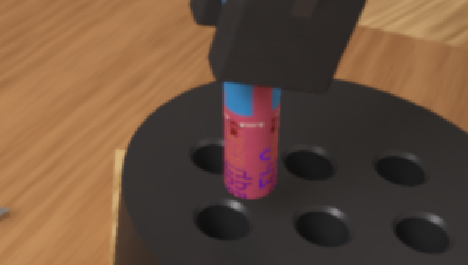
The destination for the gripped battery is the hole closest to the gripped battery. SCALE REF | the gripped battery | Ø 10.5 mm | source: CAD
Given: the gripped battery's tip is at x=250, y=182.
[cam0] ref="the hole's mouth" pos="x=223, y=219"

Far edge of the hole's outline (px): x=227, y=202
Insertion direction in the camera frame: [-0.05, 0.72, 0.69]
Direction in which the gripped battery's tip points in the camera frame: [0.11, 0.70, 0.70]
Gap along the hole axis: 10.1 mm
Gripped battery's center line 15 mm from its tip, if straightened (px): x=263, y=124
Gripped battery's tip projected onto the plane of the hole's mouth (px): x=242, y=218
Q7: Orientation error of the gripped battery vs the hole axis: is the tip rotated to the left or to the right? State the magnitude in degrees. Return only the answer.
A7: Right, 9°
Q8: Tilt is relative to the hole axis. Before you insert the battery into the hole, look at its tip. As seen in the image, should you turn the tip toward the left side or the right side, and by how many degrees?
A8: The left side, 9 degrees
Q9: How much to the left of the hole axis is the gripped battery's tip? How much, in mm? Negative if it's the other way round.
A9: -3.9
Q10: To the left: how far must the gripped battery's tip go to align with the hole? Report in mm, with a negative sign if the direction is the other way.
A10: 3.9
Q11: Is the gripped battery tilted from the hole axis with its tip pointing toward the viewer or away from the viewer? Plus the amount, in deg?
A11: Away, 4°
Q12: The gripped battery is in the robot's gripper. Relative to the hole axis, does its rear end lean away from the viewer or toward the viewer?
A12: Toward
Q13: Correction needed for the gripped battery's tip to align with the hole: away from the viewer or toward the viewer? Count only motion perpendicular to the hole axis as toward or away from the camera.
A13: Toward
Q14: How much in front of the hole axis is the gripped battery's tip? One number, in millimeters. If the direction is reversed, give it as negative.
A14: -1.5
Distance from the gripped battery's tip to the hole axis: 4.2 mm
